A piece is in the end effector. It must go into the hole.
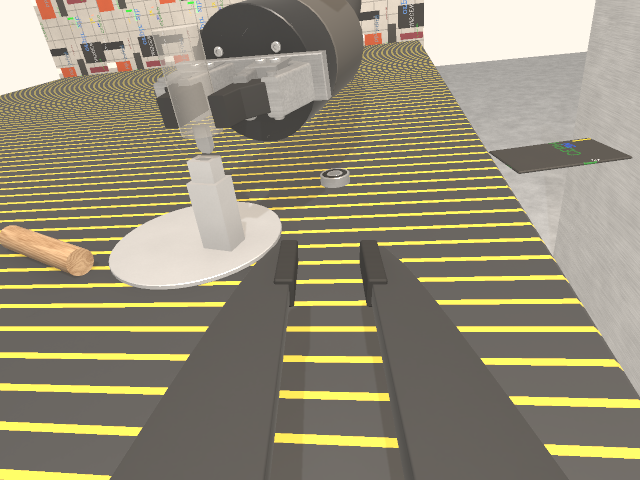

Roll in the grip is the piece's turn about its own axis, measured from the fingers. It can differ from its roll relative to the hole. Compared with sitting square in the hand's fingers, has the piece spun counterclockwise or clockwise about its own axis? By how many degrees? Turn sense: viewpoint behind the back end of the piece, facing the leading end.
Unclear from this view: somewhere between 6° clockwise and 24° counterclockwise. I'd look again from closer, or from another side.

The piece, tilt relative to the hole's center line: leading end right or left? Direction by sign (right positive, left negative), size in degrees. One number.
1

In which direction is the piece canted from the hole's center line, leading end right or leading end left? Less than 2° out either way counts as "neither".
neither

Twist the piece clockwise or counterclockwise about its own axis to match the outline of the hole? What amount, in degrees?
Hard to tell from this view: somewhere between 10° clockwise and 20° counterclockwise. I'd look again from closer, or from another side.

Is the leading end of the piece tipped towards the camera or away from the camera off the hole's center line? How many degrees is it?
Away, 2°

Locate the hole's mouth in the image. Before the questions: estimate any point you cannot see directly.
(203, 158)

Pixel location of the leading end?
(207, 152)

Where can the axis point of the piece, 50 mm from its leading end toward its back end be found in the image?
(176, 33)

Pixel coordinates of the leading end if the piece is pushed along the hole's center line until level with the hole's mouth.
(208, 157)
